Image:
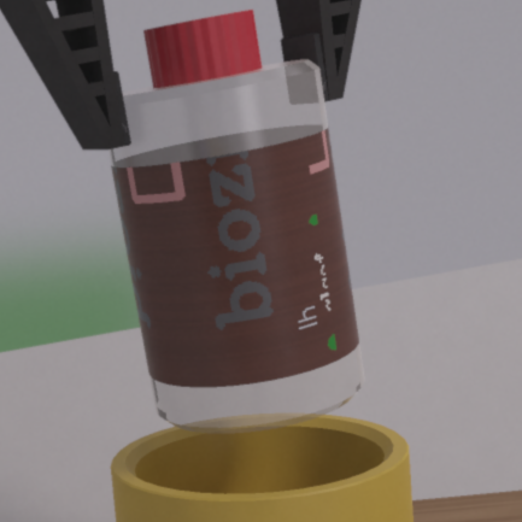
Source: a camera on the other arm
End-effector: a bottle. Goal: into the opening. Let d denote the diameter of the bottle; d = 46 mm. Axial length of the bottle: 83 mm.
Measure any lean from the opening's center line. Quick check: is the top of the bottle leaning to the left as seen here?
Yes.
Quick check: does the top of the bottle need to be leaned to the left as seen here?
No.
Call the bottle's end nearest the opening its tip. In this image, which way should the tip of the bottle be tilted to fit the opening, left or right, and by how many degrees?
Left, 5 degrees
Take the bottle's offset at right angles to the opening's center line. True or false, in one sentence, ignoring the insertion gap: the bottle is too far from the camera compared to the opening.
False, it is not too far from the camera.
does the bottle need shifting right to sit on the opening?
no
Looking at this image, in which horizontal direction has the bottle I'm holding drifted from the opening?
To the right.
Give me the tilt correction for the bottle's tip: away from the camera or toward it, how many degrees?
Toward the camera, 3°
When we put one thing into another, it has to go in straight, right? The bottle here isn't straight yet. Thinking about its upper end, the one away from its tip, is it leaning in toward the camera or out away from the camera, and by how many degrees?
In toward the camera, 3 degrees.
